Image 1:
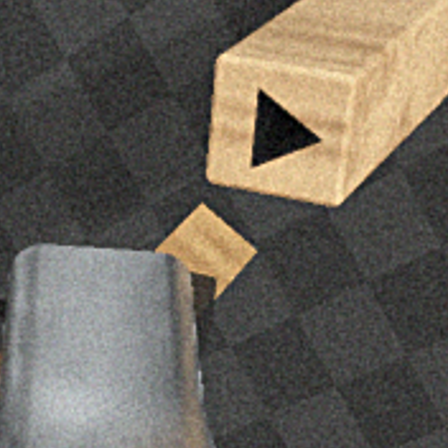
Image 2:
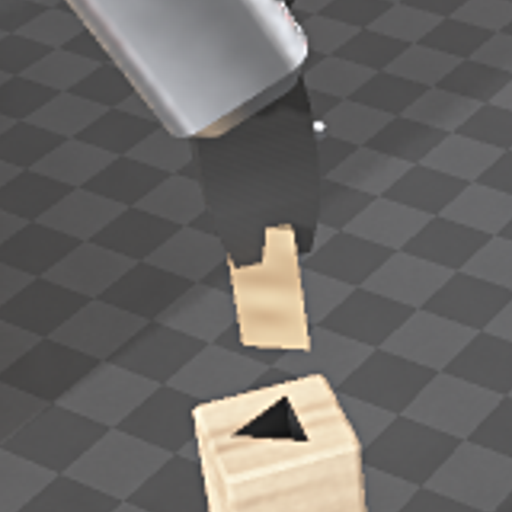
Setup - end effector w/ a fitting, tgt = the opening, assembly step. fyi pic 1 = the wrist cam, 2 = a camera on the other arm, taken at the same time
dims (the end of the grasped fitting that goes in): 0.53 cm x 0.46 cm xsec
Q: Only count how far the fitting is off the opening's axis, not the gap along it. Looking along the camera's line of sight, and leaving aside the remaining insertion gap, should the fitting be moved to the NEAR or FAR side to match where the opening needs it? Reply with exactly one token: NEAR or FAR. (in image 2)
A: NEAR

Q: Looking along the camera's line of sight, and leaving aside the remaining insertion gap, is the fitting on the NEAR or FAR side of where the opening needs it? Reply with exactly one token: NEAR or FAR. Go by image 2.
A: FAR

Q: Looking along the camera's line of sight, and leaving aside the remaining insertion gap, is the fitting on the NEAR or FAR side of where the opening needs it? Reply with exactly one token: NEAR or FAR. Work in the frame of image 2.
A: FAR

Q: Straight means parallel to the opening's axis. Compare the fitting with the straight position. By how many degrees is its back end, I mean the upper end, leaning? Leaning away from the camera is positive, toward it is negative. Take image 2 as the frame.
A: +4°

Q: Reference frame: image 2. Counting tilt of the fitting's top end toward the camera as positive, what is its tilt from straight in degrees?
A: -4°

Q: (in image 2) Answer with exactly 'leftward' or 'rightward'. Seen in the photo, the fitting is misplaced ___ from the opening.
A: rightward

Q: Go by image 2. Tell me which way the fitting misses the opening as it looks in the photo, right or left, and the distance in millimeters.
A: Right, 1.3 millimeters
